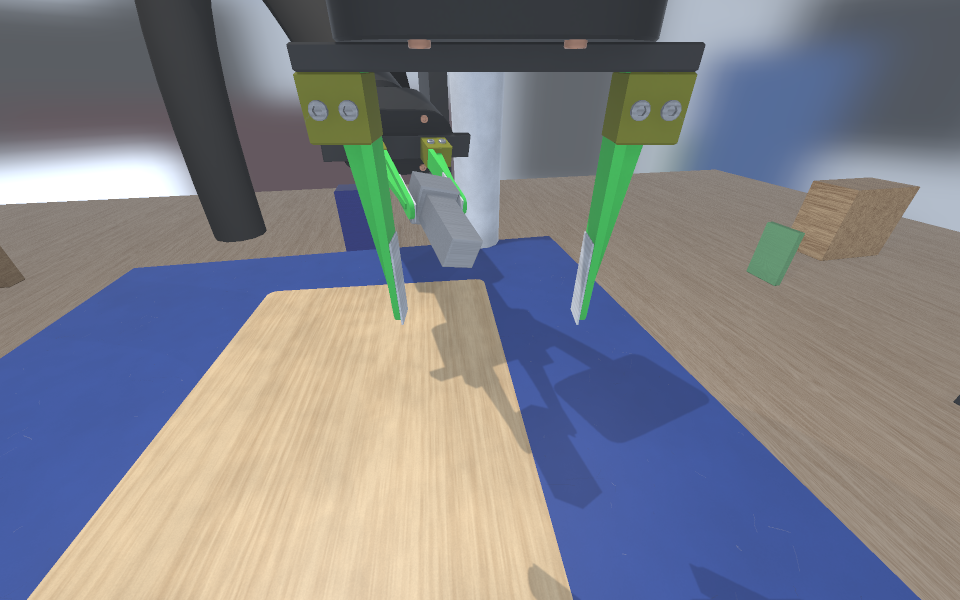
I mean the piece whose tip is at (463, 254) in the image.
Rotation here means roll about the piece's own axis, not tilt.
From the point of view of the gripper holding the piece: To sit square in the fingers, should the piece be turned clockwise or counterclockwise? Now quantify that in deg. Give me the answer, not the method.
13 degrees clockwise
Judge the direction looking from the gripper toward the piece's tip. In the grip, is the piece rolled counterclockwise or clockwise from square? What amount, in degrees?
13 degrees counterclockwise
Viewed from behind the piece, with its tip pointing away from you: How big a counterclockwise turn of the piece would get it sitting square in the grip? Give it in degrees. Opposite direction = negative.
-13
